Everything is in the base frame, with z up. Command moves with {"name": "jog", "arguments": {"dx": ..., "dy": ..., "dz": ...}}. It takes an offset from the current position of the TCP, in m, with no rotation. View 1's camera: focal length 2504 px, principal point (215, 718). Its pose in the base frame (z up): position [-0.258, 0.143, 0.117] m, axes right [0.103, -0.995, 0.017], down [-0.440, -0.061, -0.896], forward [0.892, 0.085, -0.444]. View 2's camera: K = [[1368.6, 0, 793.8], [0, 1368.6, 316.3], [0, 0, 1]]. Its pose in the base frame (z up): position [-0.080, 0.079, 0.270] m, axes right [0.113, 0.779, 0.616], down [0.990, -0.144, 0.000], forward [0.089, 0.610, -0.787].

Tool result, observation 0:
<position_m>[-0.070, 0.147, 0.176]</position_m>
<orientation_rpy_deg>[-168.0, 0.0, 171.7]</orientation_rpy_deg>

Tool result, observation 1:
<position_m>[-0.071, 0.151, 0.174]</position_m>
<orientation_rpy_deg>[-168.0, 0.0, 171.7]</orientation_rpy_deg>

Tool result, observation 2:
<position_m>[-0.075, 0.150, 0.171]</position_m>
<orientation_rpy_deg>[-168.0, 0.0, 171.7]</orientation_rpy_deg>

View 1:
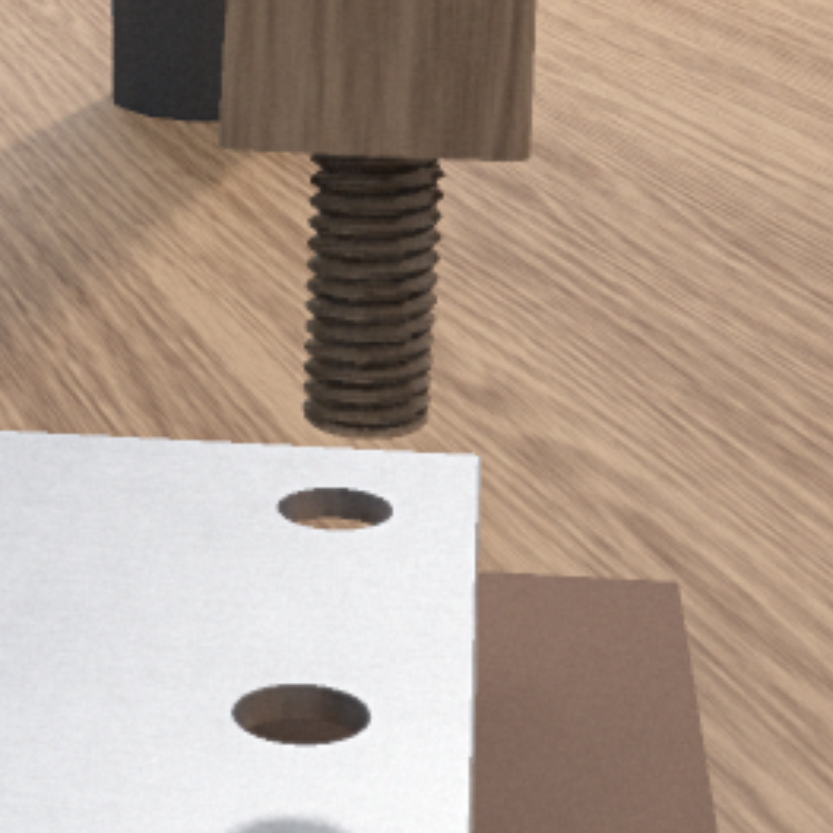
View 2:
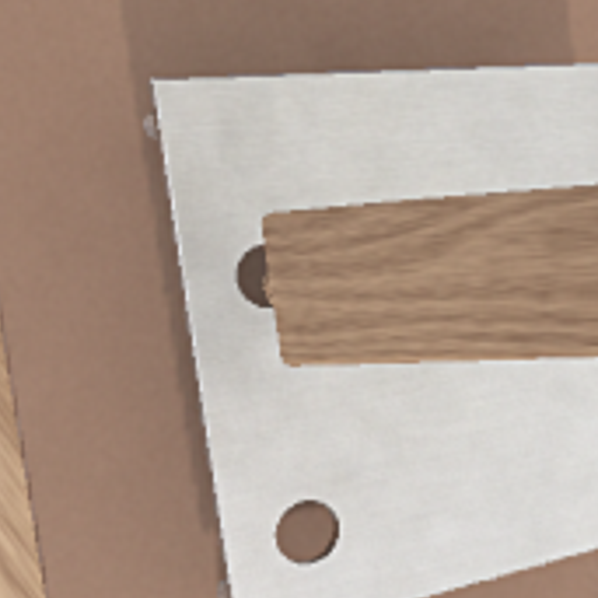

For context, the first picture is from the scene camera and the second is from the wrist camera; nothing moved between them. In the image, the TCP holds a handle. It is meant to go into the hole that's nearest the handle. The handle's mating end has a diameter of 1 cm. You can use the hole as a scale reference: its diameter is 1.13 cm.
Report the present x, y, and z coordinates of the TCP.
[-0.075, 0.150, 0.171]
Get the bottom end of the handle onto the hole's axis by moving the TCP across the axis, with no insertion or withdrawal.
{"name": "jog", "arguments": {"dx": -0.001, "dy": 0.004, "dz": 0.000}}
